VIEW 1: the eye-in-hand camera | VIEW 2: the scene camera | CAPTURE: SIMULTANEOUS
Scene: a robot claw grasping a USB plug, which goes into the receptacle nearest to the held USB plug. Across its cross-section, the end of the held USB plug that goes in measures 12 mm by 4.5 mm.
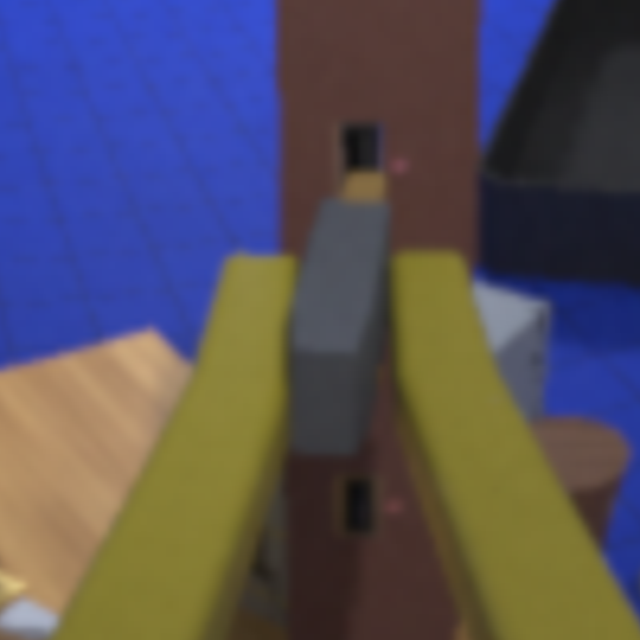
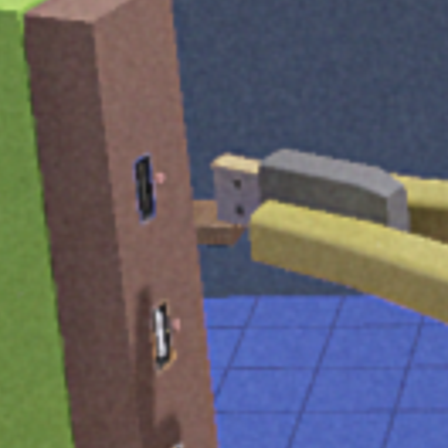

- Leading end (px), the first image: x=367, y=212
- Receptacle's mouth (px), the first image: x=359, y=165
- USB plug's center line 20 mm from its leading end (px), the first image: x=347, y=297
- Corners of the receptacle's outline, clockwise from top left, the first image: x=340, y=125, x=378, y=125, x=377, y=203, x=340, y=203
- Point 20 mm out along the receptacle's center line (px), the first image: x=359, y=238
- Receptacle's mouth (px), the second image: x=144, y=188
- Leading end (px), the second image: x=221, y=187
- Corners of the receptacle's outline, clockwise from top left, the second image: x=134, y=163, x=148, y=154, x=155, y=213, x=141, y=223
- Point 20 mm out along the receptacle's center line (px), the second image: x=234, y=201
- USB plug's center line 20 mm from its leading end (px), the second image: x=307, y=205
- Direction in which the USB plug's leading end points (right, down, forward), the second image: [-0.85, -0.11, 0.52]
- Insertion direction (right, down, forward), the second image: [-0.90, -0.07, 0.43]
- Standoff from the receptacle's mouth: 16.8 mm
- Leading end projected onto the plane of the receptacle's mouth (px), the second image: x=146, y=177
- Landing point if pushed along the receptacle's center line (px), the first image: x=366, y=151
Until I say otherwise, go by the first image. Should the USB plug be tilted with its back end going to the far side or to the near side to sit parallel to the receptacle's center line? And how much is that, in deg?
0°
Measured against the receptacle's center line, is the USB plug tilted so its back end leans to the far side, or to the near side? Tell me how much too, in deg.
0°
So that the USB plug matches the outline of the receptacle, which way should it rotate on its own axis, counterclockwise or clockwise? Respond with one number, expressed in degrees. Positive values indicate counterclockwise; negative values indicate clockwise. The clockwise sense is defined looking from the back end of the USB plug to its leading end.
0
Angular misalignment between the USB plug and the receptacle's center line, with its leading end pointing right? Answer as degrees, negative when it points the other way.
6
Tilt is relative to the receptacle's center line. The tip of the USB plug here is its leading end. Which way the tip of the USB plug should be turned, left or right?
It should be turned to the left.
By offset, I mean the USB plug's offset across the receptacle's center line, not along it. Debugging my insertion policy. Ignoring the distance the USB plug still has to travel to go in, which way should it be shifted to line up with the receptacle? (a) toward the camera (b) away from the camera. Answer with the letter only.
b
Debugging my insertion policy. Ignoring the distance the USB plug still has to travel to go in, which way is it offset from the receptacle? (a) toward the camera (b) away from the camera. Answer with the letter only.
a
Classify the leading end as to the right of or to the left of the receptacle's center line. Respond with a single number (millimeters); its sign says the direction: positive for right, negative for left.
1.0
